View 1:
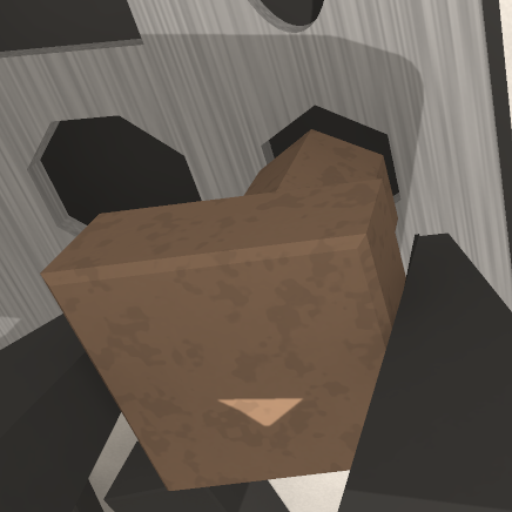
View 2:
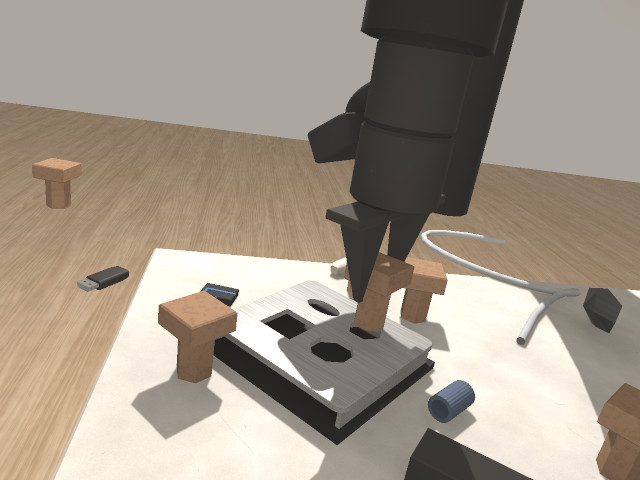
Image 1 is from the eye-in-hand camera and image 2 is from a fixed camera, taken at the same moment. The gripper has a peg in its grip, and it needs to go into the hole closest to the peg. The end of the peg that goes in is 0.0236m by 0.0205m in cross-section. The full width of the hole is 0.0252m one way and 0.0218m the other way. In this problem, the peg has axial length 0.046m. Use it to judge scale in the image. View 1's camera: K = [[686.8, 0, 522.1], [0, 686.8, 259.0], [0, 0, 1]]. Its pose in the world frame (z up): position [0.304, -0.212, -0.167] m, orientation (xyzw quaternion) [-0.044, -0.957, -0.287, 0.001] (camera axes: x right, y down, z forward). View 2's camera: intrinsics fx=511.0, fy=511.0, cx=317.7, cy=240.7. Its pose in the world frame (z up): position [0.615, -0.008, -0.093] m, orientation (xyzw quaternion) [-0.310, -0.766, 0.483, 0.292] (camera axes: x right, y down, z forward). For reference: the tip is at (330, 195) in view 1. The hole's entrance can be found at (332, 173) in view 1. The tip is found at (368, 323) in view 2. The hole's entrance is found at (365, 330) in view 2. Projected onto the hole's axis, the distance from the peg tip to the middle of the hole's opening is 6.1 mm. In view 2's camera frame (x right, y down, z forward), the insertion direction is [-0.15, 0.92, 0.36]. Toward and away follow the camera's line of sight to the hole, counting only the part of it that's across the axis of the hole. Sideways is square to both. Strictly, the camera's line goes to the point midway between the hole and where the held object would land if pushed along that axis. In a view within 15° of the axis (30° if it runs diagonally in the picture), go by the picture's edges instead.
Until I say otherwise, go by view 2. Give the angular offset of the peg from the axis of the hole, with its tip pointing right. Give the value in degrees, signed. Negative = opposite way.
0

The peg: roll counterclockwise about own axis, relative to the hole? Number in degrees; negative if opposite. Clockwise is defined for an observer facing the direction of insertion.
2

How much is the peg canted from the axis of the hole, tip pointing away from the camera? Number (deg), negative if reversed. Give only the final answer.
-2

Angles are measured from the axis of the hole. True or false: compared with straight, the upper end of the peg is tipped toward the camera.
False
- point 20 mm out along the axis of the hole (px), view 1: (305, 232)
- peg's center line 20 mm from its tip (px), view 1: (304, 257)
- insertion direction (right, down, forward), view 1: [-0.03, -0.55, 0.84]
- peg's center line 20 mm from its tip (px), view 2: (374, 297)
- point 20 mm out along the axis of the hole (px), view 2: (370, 305)
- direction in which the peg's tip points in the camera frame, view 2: [-0.15, 0.93, 0.34]
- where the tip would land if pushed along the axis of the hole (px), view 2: (367, 330)
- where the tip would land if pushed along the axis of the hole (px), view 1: (337, 178)
